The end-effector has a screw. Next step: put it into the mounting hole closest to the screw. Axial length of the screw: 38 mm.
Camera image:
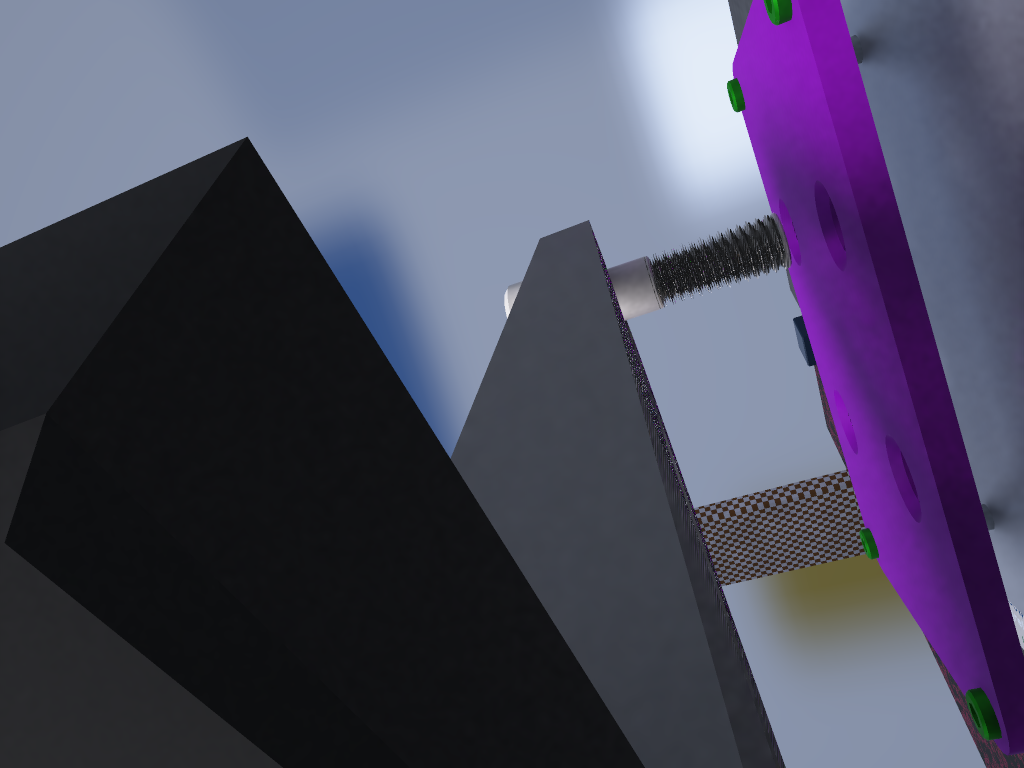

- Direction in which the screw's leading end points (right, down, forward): [0.93, -0.29, -0.25]

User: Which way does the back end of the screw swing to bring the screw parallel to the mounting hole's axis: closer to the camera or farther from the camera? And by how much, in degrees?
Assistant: 0°
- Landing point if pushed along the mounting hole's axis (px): (829, 224)
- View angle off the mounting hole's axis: 80°
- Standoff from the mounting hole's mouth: 6 mm
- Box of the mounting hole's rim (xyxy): [817, 191, 842, 260]
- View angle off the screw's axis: 83°
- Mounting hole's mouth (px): (829, 226)
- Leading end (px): (783, 239)
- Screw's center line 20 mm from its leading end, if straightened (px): (638, 287)
